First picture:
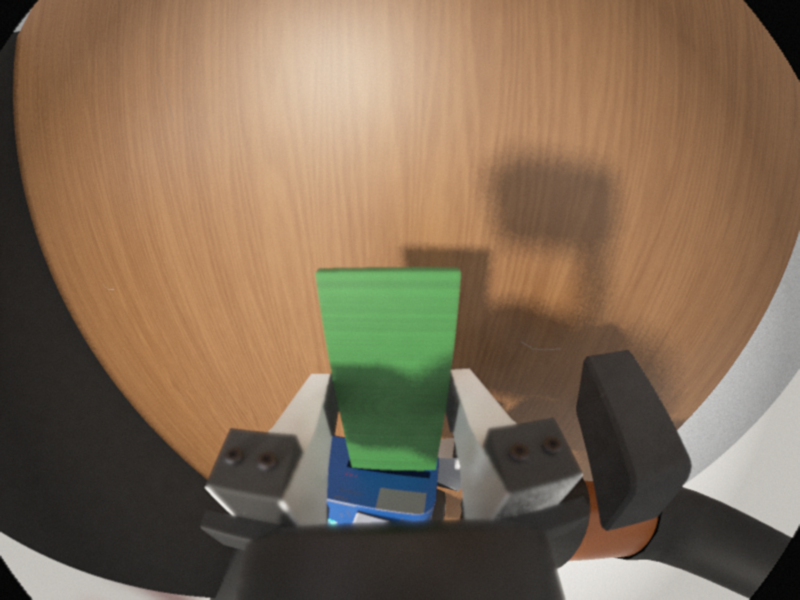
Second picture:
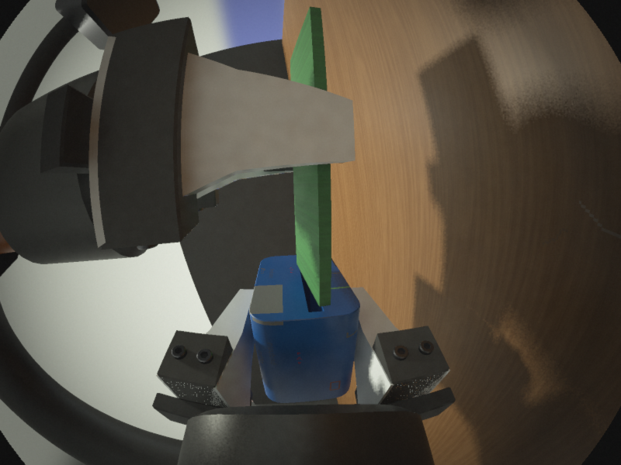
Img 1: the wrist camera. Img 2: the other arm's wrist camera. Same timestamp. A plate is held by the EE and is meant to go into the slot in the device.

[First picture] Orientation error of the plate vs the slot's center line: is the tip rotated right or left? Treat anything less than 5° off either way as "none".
none
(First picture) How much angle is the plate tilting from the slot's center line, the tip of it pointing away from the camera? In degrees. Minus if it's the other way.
0.0
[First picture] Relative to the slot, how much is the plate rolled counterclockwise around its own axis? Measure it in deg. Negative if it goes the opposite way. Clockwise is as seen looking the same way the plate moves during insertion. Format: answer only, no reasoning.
6.6
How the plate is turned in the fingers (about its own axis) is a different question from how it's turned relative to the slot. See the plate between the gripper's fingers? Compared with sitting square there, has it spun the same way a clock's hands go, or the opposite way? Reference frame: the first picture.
It has spun the same way as a clock's hands, by 4.7°.
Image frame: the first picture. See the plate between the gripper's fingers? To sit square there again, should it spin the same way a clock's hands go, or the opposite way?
It should spin the opposite way to a clock's hands, by 4.7°.
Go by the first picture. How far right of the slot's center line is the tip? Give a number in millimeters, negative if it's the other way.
2.6
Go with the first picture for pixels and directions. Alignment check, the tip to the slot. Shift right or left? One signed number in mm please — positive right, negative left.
-2.6
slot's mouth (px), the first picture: (388, 469)
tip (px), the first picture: (393, 466)
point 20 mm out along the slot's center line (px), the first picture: (386, 446)
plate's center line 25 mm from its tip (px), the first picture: (392, 435)
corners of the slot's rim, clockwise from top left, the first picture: (348, 458), (430, 469), (429, 478), (346, 467)
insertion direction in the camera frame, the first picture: [0.02, 0.89, 0.46]
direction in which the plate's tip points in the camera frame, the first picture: [0.02, 0.89, 0.46]
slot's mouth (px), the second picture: (309, 284)
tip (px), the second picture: (310, 280)
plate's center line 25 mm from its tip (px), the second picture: (308, 214)
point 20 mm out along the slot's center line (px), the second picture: (307, 235)
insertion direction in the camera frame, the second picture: [0.03, 0.97, 0.23]
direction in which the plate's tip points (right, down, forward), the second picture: [0.03, 0.97, 0.23]
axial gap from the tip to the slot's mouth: 2.8 mm
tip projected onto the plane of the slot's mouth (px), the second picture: (310, 287)
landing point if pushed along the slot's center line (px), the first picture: (393, 469)
